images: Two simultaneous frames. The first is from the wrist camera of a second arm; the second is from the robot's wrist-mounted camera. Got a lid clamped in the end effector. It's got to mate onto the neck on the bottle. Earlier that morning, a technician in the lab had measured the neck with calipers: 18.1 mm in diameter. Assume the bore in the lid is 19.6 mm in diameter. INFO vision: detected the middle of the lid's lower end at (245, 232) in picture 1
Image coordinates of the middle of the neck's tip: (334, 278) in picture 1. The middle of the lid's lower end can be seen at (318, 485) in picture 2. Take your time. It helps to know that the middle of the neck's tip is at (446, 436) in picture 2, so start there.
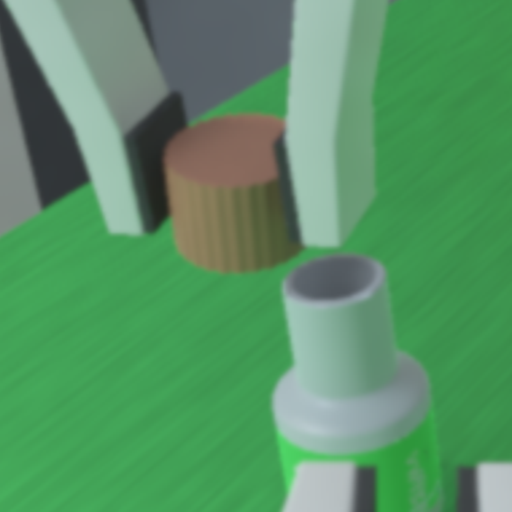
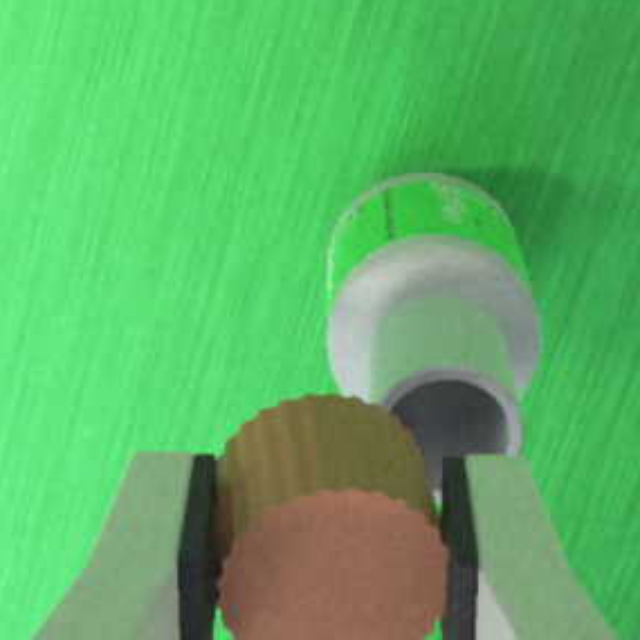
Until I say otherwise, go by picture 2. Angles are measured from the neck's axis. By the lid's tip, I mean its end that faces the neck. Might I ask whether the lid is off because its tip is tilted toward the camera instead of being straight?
Yes
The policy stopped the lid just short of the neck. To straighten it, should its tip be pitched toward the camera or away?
Its tip should be pitched away from the camera.
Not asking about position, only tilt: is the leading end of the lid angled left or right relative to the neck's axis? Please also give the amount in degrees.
6 deg left
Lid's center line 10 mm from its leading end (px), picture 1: (240, 184)
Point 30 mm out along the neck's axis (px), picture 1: (310, 121)
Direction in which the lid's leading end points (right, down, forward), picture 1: [0.01, 0.86, 0.51]
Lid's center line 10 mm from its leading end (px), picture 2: (328, 542)
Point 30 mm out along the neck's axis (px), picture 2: (467, 594)
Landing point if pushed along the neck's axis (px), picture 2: (319, 444)
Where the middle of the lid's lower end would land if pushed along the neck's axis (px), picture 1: (252, 276)
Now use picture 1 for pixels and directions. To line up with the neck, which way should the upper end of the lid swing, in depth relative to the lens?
Away from the lens
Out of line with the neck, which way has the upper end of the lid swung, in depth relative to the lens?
Toward the lens
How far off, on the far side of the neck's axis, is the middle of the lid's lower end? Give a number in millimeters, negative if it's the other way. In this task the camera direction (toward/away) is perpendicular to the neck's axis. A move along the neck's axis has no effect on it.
5.5
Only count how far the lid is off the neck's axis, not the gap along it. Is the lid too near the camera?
No
